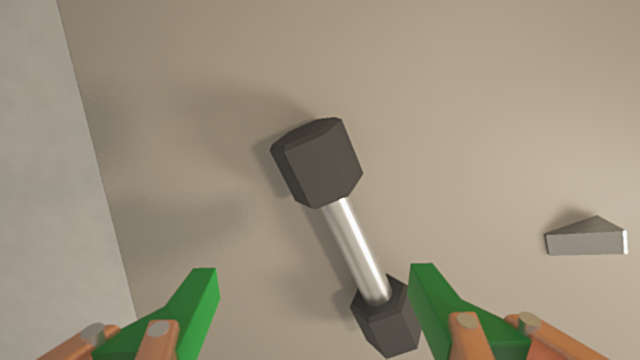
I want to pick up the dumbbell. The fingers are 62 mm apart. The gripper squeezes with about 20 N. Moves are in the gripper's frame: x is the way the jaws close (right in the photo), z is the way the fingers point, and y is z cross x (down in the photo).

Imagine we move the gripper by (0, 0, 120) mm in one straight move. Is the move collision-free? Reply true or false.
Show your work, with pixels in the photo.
Path of the gripper's tip: (314, 281) to (312, 165)
Height above the table: 141 mm to 21 mm
After 111 mm, a finger hits the dumbbell at (358, 177).
Answer: false

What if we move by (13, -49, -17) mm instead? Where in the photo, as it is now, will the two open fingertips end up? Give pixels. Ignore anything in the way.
(227, 153) and (508, 149)

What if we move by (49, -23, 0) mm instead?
(374, 218) and (575, 215)
